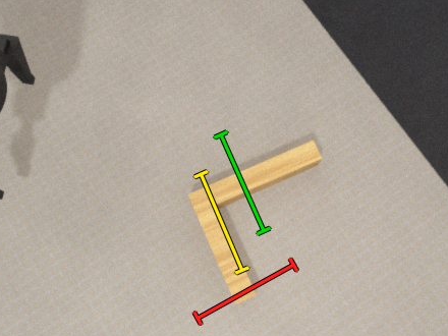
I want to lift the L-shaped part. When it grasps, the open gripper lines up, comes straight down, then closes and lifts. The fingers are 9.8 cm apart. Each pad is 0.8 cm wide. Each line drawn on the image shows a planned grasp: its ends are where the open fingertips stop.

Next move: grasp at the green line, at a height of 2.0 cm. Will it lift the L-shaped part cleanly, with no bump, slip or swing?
Yes.
